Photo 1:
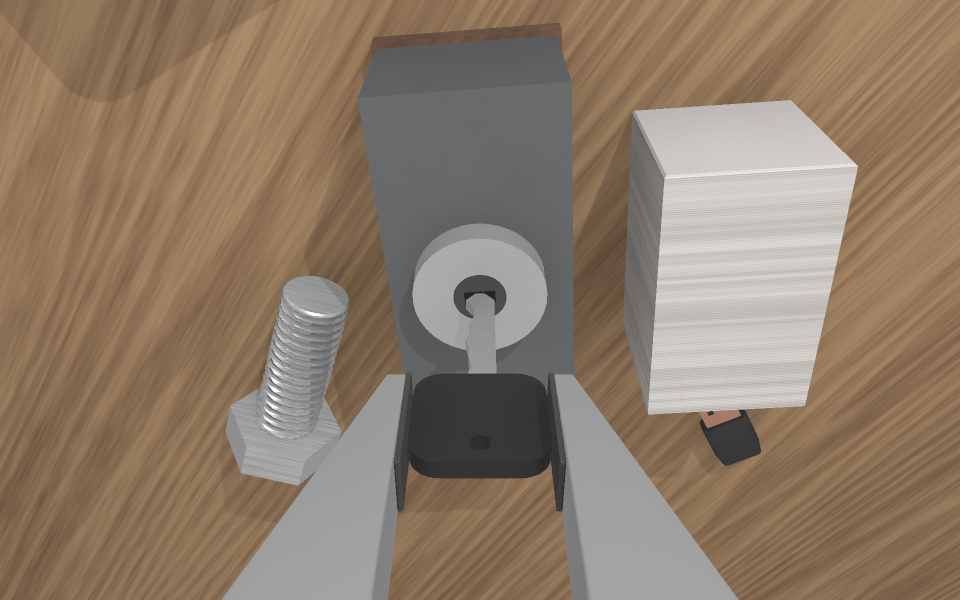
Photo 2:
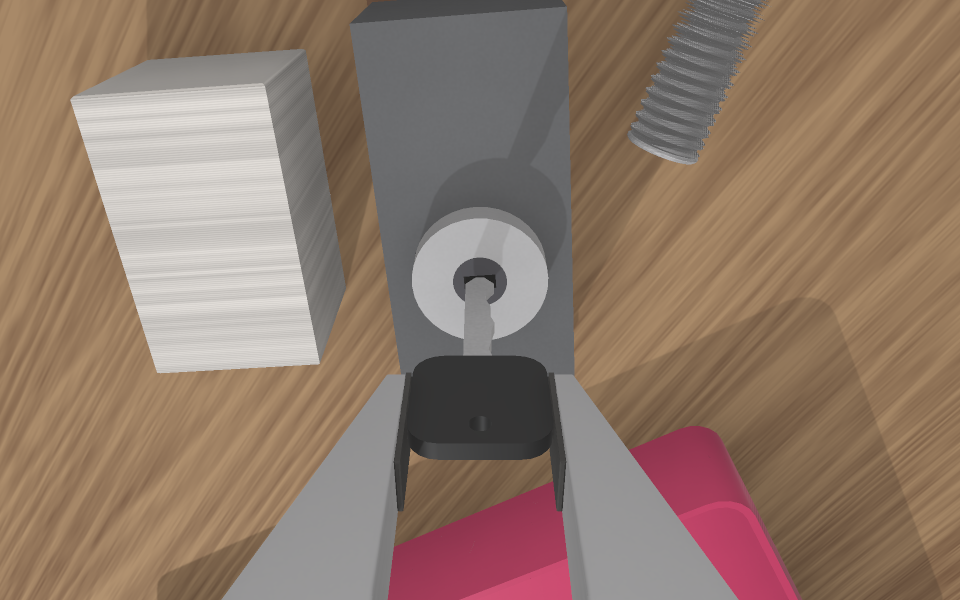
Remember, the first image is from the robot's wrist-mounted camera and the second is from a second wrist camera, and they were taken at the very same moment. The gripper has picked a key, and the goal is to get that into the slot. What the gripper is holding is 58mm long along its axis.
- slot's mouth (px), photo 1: (479, 297)
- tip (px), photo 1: (479, 298)
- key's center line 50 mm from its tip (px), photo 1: (479, 441)
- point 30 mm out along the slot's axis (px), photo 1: (480, 379)
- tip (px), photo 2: (480, 282)
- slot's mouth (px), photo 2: (480, 282)
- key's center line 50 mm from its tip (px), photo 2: (480, 422)
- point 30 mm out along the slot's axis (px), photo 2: (479, 349)
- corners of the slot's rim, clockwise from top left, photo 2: (463, 276), (495, 274), (496, 287), (464, 289)
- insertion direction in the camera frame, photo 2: [0.00, -0.47, 0.88]
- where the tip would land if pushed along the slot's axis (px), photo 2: (480, 282)
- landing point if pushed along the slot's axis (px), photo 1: (479, 297)
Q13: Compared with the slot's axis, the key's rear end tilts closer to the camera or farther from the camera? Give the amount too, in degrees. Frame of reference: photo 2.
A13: farther, 2.9 degrees
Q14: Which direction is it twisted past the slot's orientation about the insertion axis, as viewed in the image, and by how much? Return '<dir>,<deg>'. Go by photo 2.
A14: clockwise,4.3
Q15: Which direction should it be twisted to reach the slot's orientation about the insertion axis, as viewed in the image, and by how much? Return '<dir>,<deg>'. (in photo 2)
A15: counterclockwise,4.3
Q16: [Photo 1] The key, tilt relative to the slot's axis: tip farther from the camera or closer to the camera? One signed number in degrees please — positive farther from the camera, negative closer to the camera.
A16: 2.9
